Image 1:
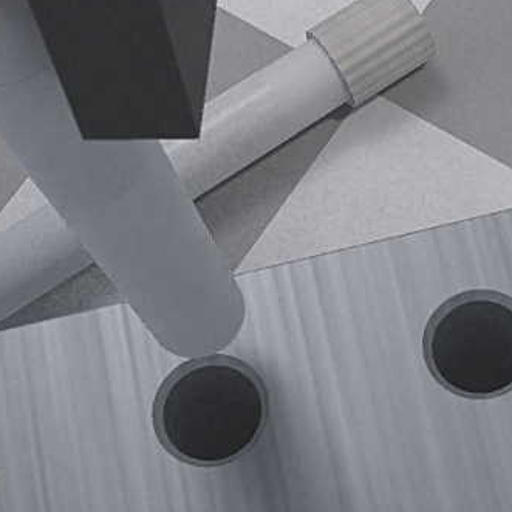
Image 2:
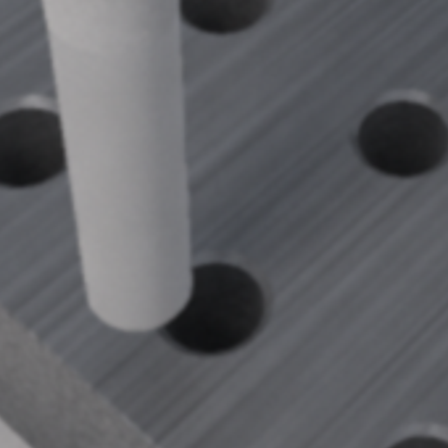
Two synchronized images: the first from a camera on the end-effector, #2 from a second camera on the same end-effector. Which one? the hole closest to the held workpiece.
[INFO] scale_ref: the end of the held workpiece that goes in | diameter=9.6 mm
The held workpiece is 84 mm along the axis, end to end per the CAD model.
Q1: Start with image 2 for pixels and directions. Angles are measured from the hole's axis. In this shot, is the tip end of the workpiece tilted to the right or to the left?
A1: It's tilted to the left.

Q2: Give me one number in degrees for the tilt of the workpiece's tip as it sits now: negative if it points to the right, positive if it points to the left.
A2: +2°

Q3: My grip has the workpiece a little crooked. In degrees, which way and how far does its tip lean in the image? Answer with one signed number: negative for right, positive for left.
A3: 2°

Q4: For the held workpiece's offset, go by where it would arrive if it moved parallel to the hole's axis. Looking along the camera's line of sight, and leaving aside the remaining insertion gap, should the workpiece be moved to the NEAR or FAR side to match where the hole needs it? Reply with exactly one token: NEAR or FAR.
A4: FAR

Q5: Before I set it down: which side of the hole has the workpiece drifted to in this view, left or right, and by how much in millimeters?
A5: Left, 7 millimeters
